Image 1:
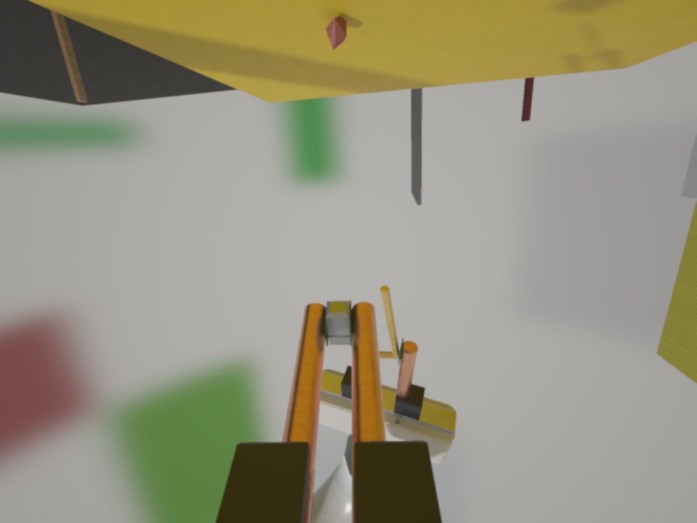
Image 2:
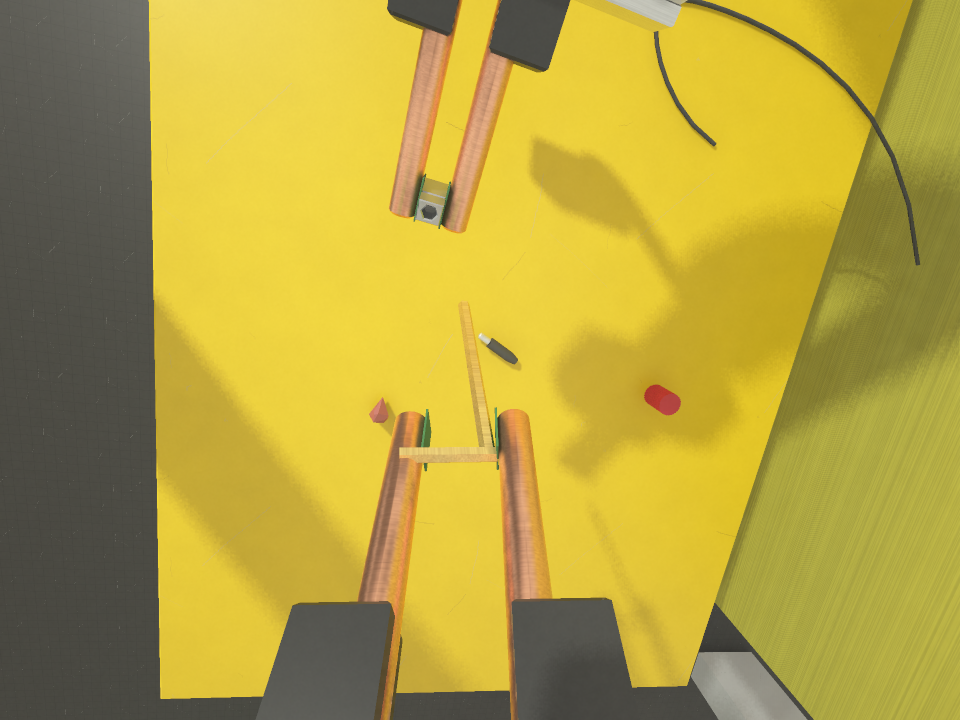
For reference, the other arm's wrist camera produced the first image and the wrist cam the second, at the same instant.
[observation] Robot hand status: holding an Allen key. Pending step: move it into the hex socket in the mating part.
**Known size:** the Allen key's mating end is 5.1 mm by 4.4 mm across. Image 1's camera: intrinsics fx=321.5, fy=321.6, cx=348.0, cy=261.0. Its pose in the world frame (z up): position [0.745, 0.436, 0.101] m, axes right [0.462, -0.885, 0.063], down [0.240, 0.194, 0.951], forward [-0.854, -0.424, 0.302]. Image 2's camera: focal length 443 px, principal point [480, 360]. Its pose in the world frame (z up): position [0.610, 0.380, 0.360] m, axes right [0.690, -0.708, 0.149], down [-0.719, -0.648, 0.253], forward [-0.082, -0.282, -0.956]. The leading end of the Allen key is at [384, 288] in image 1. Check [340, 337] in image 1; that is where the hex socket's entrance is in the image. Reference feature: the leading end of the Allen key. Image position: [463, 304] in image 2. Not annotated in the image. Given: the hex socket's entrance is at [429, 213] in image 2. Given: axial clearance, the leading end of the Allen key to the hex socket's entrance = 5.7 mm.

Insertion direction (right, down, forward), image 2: [0.03, -0.67, 0.74]
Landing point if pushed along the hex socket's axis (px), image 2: [464, 297]
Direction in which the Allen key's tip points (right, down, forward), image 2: [-0.12, -0.69, 0.71]
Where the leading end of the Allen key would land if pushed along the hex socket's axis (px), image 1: [385, 281]
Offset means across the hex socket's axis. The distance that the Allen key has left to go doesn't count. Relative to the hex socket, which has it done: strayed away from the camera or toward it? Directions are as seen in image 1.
away
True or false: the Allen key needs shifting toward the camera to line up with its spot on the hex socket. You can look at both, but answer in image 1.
True
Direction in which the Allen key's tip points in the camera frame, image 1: [-0.19, -0.68, -0.71]
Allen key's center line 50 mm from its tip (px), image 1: [392, 335]
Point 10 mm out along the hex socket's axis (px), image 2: [426, 224]
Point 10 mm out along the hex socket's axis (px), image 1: [341, 347]
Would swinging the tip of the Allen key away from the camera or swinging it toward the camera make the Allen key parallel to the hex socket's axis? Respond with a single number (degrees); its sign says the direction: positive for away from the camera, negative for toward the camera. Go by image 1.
0
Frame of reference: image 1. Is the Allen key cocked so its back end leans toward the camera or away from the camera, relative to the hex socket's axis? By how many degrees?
0 degrees
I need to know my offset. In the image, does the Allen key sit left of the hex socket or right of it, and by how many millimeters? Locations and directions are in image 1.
Right of it, 22.2 mm
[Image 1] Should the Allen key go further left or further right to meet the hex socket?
left
